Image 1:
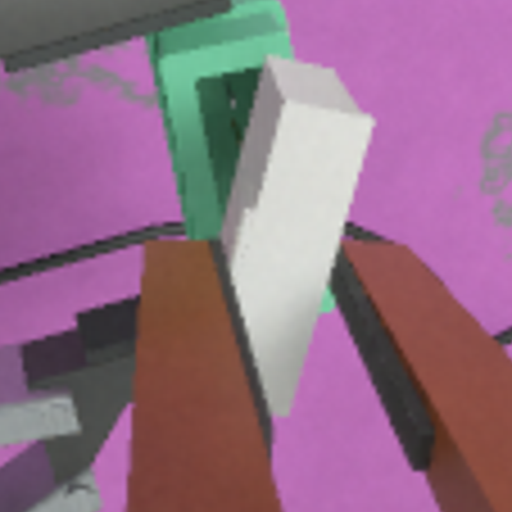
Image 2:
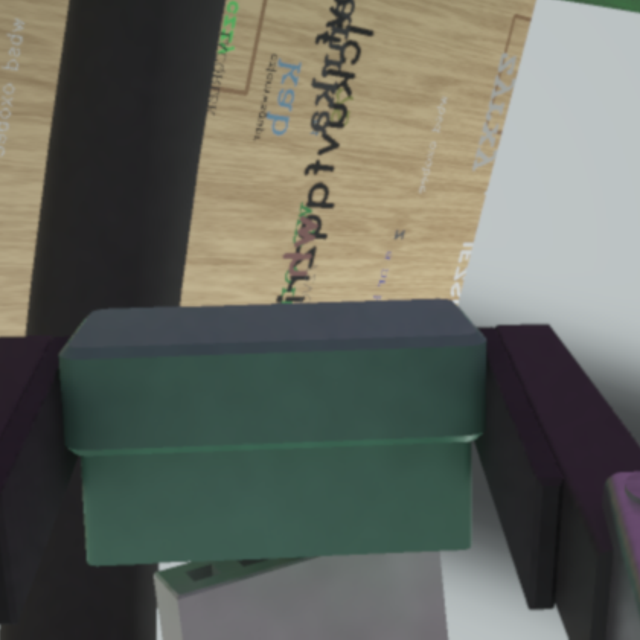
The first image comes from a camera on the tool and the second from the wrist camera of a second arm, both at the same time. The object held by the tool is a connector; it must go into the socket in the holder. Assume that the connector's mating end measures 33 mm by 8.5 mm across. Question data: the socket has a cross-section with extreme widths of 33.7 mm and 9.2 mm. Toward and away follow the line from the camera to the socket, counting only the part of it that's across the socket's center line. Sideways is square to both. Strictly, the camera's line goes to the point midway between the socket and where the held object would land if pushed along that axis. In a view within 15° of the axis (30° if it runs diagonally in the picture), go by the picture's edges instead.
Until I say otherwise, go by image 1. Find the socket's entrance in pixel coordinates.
[250, 188]
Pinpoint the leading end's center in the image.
[267, 181]
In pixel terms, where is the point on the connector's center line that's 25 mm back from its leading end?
[283, 252]
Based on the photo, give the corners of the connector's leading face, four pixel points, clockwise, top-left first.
[266, 54], [332, 68], [268, 301], [206, 286]
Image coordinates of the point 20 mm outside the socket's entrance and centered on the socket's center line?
[271, 253]
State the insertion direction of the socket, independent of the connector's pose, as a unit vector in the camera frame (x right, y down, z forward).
[0.07, -0.31, 0.95]
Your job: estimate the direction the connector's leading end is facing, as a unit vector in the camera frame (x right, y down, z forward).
[0.15, -0.24, 0.96]
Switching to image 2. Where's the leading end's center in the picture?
[298, 544]
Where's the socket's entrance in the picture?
[280, 524]
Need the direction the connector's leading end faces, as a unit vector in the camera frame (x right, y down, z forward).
[-0.11, -0.99, -0.12]
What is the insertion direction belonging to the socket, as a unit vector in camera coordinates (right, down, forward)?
[-0.02, -0.98, -0.17]
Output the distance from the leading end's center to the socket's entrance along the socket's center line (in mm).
4 mm
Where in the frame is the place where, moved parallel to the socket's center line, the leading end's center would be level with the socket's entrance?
[297, 516]
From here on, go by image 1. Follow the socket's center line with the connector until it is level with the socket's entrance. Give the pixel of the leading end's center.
[263, 171]
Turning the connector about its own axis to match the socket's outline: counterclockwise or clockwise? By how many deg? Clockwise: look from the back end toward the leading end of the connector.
counterclockwise, 24°
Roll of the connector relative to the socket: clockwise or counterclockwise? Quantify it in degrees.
clockwise, 24°
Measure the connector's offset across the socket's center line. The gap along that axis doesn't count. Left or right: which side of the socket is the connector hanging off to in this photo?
right
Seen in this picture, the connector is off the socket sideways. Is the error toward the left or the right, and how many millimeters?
Toward the right, 2 mm
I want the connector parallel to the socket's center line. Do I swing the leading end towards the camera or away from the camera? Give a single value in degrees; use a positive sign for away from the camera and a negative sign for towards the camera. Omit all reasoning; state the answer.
-5
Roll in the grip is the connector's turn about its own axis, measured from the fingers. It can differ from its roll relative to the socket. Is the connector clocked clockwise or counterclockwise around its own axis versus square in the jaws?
clockwise
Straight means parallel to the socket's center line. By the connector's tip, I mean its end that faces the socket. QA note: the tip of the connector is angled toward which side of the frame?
Right
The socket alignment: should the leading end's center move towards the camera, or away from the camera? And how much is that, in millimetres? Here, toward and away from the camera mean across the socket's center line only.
away, 2 mm
